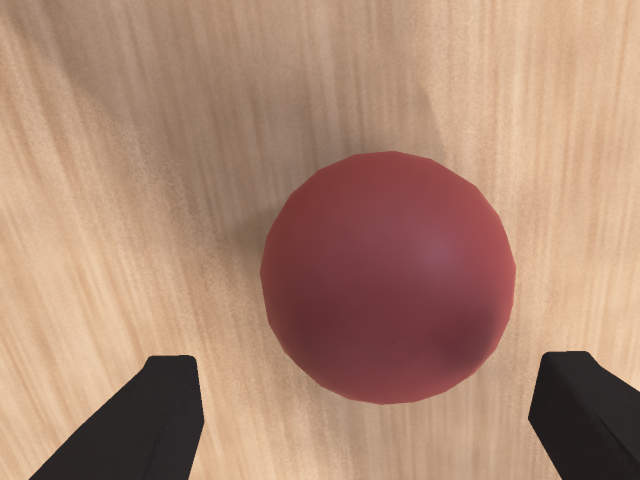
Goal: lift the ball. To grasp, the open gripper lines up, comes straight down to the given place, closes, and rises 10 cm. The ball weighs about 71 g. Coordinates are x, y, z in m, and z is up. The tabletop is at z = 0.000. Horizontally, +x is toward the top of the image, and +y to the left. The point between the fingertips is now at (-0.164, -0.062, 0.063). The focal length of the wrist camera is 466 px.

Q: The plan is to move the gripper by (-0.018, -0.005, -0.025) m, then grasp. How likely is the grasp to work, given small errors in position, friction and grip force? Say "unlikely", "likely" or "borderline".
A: unlikely

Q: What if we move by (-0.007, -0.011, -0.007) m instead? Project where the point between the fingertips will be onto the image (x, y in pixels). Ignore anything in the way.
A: (415, 390)
